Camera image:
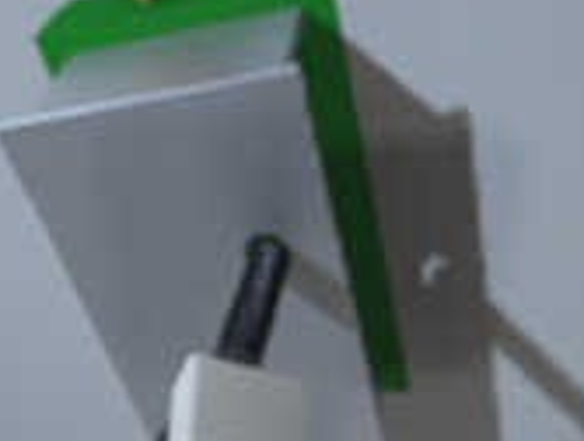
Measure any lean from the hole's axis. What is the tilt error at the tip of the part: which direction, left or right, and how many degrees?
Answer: Right, 3°
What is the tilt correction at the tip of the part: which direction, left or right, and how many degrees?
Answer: Left, 3°
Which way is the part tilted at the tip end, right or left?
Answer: Right
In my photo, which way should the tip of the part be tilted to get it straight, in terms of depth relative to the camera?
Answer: Away from the camera
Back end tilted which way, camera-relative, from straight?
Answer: Away from the camera.
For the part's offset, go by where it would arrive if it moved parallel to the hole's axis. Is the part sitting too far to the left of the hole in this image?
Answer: No
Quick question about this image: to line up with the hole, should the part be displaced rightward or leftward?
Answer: It should be displaced leftward.
